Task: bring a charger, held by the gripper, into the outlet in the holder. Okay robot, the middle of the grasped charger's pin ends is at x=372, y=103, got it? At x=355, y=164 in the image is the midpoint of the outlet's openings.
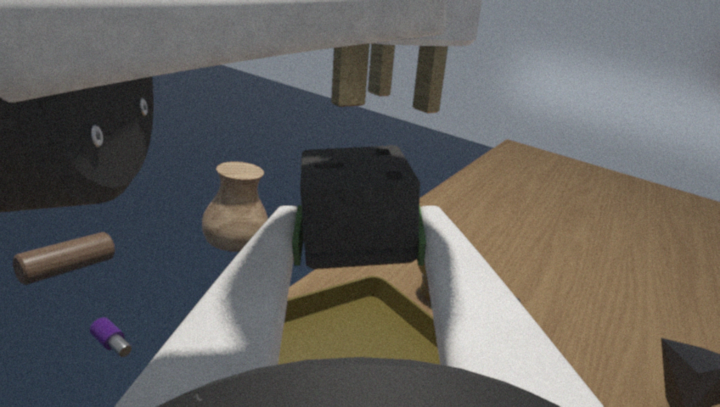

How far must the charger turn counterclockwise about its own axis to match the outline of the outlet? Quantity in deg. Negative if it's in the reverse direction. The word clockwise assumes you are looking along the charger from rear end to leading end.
-26
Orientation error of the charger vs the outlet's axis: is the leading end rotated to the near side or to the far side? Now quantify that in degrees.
0 degrees
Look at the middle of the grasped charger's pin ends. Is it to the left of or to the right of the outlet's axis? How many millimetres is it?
right, 5.0 mm
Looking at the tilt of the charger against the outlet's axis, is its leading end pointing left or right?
left
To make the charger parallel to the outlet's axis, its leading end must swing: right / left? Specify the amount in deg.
right, 5 degrees
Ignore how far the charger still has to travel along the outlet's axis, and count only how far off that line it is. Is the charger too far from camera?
No
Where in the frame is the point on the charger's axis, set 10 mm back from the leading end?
x=375, y=65
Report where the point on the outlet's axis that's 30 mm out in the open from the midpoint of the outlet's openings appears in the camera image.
x=352, y=56
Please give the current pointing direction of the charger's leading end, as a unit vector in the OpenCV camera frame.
[-0.07, 0.92, 0.39]
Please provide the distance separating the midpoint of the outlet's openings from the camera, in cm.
14.2 cm
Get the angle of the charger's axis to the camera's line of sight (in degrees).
79 degrees
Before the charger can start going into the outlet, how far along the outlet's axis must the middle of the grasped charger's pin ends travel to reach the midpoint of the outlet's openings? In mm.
17.8 mm
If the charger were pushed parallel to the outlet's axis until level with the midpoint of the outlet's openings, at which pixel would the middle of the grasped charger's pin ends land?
x=372, y=166
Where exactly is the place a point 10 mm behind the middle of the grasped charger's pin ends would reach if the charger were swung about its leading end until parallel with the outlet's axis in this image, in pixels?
x=371, y=65
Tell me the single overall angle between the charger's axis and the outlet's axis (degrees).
5 degrees
